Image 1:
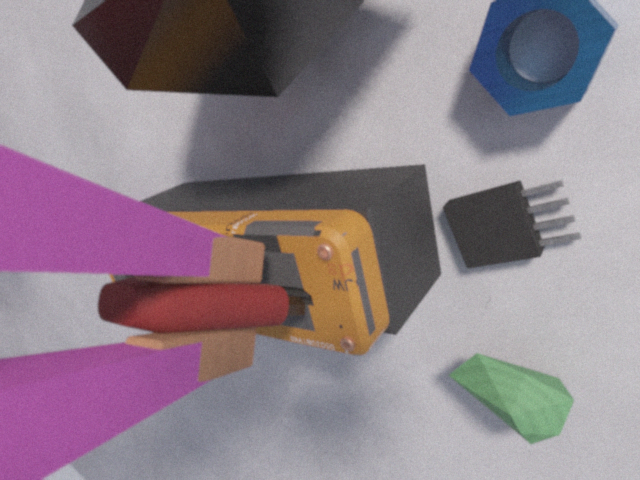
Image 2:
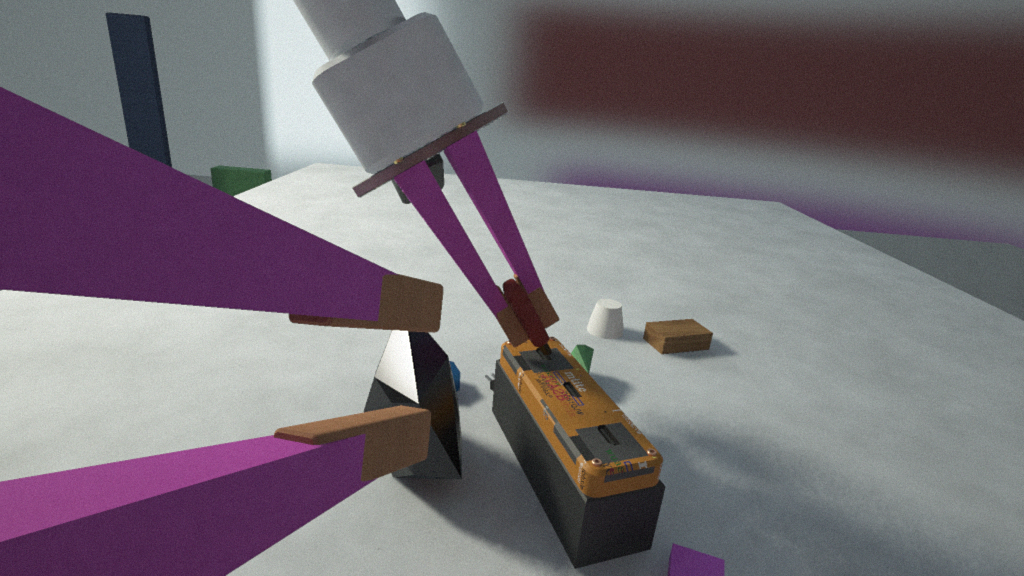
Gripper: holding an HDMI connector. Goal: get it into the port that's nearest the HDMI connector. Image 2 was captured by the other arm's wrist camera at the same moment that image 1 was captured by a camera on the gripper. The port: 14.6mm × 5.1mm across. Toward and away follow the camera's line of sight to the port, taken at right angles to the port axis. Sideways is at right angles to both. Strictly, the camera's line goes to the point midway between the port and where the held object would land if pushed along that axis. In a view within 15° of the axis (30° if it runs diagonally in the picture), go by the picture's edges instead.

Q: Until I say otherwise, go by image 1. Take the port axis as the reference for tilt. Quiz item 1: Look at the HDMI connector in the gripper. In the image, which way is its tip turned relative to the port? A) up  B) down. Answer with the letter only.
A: B
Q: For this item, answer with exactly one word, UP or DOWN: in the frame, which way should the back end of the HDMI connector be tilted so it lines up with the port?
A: DOWN
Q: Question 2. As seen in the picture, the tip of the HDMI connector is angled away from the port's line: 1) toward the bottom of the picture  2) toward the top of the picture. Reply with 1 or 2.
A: 1
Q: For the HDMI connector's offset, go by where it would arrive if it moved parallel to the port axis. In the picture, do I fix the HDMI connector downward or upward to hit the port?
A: Fix it upward in the picture.
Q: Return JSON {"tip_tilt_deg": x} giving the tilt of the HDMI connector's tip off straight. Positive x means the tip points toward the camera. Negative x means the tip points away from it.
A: {"tip_tilt_deg": -18}
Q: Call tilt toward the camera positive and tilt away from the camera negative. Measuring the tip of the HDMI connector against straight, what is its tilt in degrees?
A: -18°
